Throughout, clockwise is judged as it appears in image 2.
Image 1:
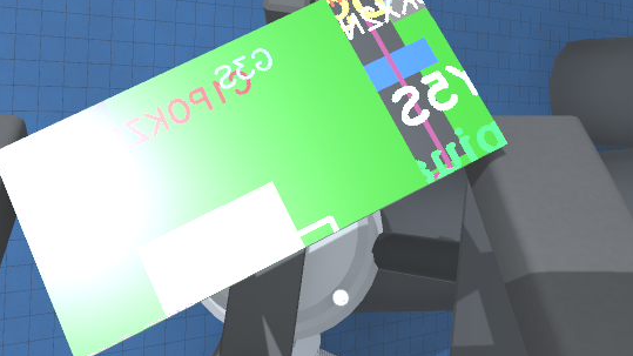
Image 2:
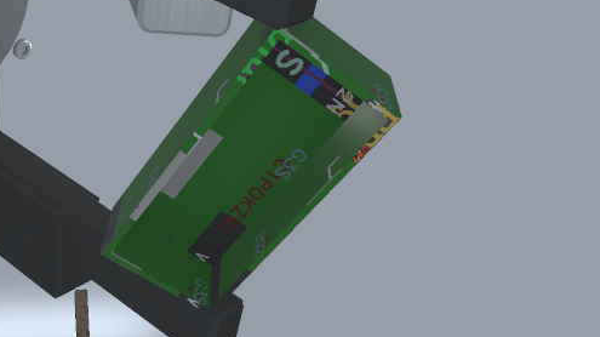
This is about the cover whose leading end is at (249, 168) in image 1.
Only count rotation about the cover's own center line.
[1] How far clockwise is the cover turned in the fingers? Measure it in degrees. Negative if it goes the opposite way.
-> 26.2

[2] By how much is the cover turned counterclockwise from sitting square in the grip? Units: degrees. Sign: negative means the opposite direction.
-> -26.2
